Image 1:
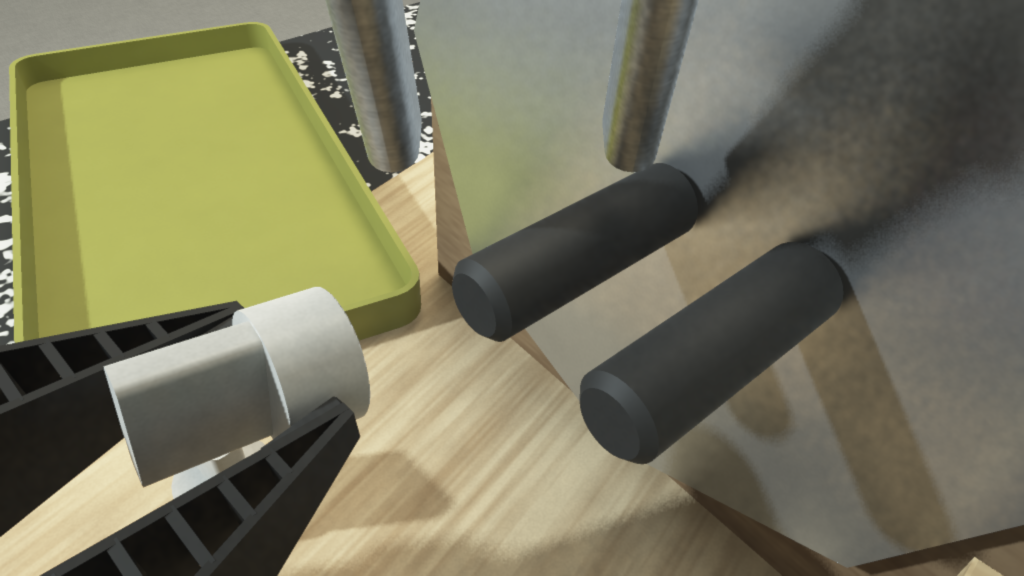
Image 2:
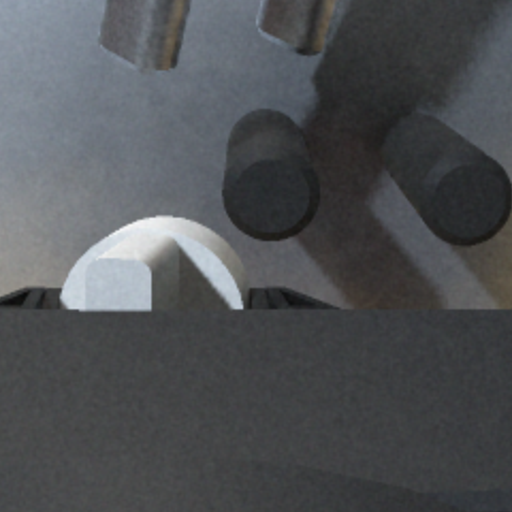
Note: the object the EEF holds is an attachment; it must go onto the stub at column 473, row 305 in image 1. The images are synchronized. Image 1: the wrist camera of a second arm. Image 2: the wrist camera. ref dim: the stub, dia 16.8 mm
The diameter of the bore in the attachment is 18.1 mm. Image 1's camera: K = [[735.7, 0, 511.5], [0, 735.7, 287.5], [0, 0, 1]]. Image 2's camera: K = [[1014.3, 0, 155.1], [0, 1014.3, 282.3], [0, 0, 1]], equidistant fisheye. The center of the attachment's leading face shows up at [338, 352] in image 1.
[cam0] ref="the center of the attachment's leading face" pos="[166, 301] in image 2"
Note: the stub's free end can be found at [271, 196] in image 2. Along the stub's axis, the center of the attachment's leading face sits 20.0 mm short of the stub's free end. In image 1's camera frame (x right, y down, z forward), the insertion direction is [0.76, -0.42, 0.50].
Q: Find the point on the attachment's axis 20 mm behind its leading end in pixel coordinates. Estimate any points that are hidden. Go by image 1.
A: [233, 390]
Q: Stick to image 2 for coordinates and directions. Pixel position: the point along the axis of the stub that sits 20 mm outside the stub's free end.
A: [274, 223]
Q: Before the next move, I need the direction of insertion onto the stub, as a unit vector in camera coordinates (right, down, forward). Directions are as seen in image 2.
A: [0.09, -0.29, 0.95]
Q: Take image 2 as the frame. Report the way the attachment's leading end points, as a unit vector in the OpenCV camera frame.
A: [0.16, -0.17, 0.97]
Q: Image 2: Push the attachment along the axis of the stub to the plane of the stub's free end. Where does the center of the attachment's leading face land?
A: [175, 266]
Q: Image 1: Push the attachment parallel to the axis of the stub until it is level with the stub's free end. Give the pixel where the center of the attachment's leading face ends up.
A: [424, 307]
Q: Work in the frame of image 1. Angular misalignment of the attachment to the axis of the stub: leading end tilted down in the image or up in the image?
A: down
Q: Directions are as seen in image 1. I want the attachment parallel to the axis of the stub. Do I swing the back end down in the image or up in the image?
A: down
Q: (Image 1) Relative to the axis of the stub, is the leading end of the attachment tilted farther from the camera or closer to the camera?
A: farther
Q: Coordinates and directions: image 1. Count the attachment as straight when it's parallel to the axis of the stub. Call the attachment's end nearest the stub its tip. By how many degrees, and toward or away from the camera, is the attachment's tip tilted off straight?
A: 2 degrees, away from the camera.
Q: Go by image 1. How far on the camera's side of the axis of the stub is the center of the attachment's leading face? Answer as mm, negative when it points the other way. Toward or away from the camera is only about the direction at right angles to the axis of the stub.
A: -20
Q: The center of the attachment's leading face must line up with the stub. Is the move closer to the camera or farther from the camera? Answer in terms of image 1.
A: closer
